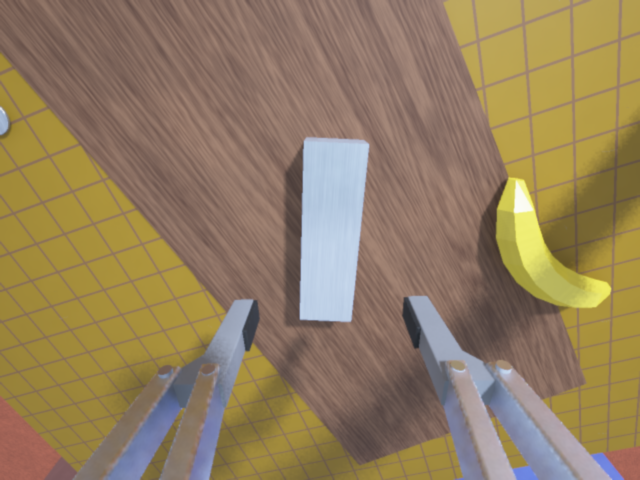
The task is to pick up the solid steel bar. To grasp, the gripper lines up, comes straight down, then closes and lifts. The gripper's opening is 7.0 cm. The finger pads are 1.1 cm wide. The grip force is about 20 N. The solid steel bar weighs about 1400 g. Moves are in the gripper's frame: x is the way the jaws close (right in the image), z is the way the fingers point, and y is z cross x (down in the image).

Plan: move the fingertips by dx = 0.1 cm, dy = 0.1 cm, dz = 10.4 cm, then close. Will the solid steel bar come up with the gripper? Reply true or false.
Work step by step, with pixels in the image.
Open fingertips: [285, 232] and [373, 230]
Their height above the table: 0.8 cm
Way in: clear.
The fingers overlap it by 2.1 cm from their tips.
Width at the pads: 4.2 cm
Once gripped, the pads press on it about 5° from head-on.
Weight: about 1400 g
Center of mass: [330, 234], 0.1 cm horizontally from the middle of where it's gripped
The pads can hold that.
Answer: true
